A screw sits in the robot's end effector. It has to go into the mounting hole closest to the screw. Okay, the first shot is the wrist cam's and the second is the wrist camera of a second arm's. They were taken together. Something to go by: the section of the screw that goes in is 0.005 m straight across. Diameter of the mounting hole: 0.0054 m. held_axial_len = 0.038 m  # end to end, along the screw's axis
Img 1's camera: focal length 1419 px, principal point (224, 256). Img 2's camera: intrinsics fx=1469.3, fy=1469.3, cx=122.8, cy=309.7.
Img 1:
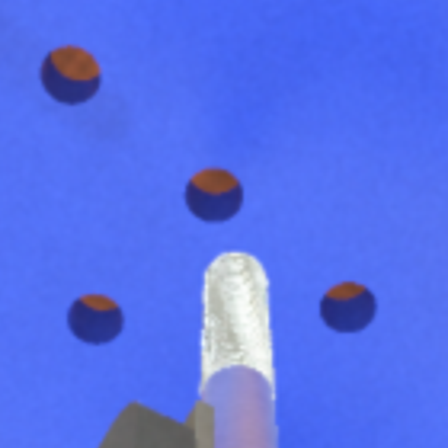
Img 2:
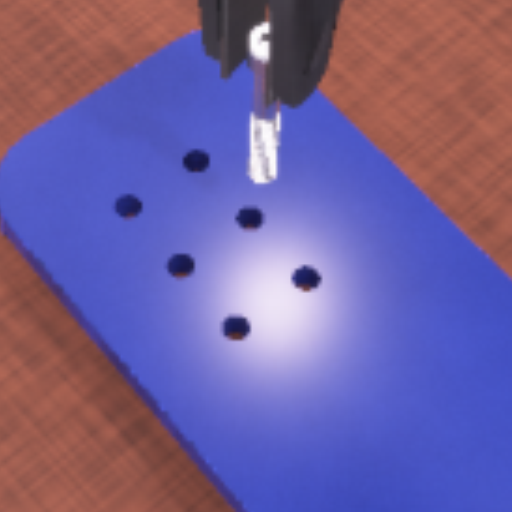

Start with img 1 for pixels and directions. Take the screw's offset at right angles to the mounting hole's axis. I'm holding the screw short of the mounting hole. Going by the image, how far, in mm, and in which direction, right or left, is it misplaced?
2.0 mm, right
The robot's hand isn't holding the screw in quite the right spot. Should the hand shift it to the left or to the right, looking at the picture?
It should shift it to the left.
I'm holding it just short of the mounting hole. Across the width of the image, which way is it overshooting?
To the right.
